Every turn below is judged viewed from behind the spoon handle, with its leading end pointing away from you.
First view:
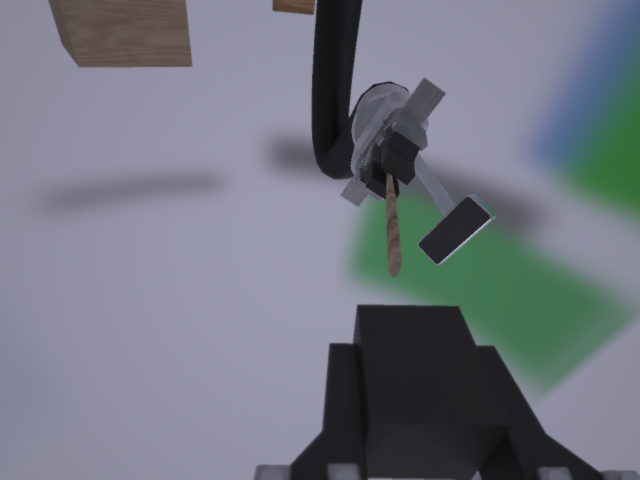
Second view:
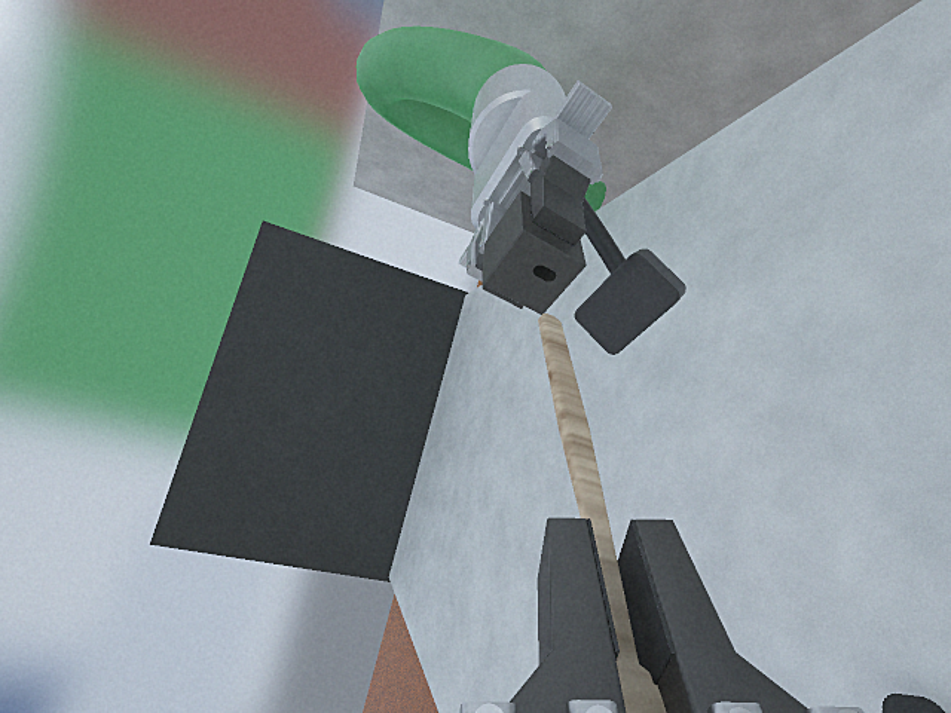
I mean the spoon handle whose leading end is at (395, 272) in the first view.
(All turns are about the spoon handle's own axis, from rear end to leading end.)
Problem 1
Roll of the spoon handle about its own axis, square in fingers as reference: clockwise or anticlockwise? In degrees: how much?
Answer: 21° clockwise
